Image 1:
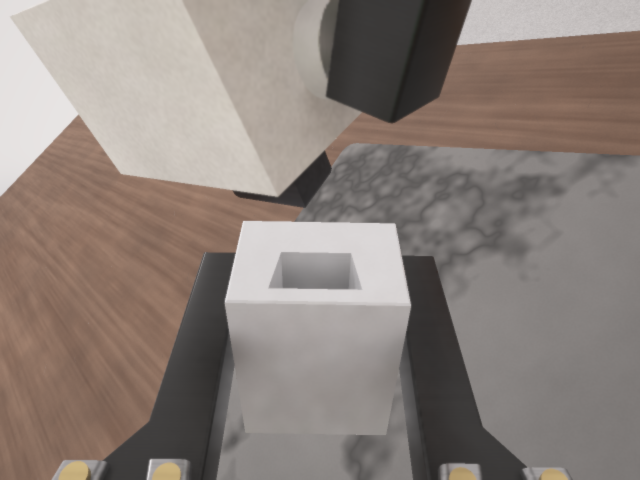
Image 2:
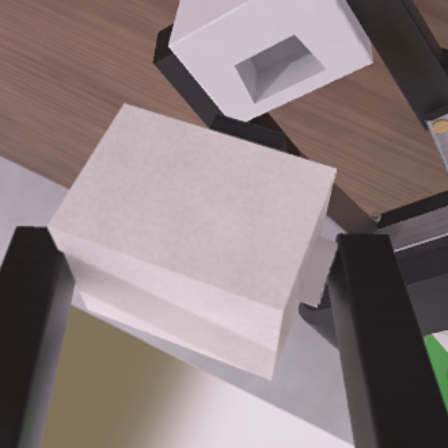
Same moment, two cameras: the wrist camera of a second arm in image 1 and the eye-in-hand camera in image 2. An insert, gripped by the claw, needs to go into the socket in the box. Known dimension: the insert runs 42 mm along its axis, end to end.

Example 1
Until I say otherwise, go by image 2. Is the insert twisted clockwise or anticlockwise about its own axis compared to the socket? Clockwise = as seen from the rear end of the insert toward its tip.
clockwise

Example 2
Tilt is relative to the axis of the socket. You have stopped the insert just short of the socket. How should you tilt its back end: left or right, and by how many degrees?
Right, 17°

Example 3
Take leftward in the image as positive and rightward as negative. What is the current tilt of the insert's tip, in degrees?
-17°

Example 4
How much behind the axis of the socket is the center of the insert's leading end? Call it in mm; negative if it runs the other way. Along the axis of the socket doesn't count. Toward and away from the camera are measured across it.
3.3

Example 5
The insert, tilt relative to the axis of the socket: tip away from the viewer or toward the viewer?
toward
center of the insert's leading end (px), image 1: (286, 185)
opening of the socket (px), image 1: (315, 269)
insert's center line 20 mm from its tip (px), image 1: (241, 89)
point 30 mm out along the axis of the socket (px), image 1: (317, 146)
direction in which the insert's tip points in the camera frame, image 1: [0.34, 0.74, 0.58]
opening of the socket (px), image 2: (276, 69)
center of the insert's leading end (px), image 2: (251, 138)
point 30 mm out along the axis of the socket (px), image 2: (272, 155)
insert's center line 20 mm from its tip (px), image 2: (215, 213)
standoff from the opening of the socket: 21.6 mm
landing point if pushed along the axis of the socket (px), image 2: (256, 79)
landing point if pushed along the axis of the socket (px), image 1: (289, 269)
